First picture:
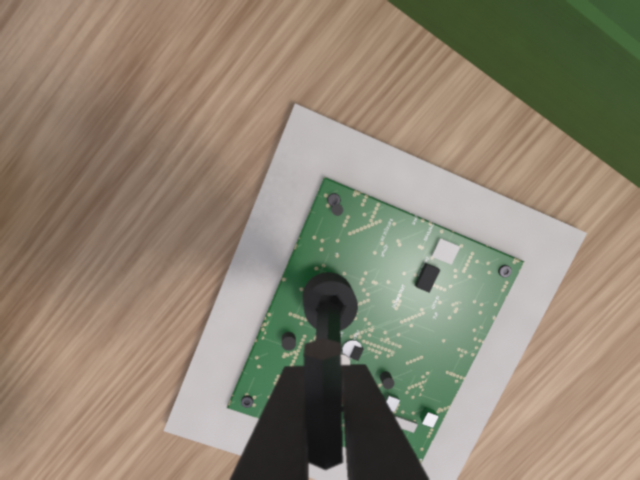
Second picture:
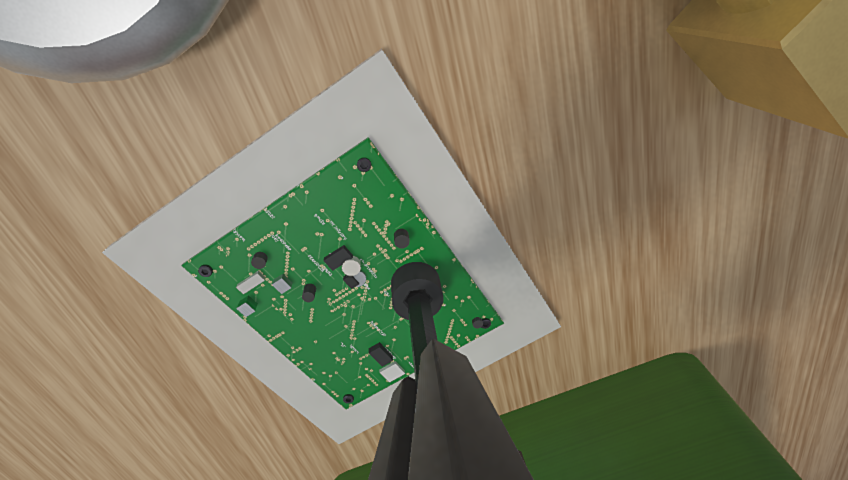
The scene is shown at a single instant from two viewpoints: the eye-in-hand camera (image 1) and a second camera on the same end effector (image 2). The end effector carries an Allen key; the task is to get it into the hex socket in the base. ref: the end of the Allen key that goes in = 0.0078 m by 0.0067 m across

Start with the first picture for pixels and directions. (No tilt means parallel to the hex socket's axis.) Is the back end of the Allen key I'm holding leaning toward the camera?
No.
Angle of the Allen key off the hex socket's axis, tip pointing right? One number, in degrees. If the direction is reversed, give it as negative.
7
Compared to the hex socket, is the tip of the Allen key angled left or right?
Right.
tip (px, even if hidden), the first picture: (329, 312)
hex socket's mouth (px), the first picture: (331, 307)
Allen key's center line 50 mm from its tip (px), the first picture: (326, 419)
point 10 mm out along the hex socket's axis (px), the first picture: (334, 319)
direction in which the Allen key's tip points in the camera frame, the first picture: [0.03, -0.29, 0.96]
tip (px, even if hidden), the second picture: (418, 303)
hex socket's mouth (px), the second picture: (417, 300)
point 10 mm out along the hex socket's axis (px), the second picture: (420, 320)
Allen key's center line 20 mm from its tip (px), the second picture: (423, 338)
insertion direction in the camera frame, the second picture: [-0.09, -0.49, 0.87]
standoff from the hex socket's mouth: 2.6 mm
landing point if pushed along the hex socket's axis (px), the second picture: (417, 298)
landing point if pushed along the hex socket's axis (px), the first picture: (328, 309)
